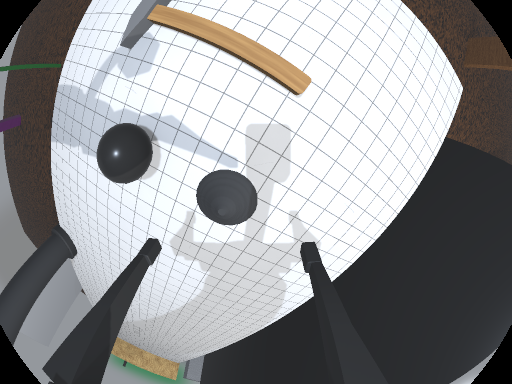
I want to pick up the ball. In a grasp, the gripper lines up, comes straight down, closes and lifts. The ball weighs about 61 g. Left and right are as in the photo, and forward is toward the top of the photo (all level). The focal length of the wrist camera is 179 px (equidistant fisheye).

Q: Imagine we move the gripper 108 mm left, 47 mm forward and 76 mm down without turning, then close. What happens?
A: It's held firmly, and lifts cleanly.

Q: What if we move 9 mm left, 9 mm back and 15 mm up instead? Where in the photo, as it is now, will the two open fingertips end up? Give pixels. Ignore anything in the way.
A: (144, 266) and (287, 276)

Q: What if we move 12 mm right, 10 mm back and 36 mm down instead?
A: (194, 225) and (305, 225)
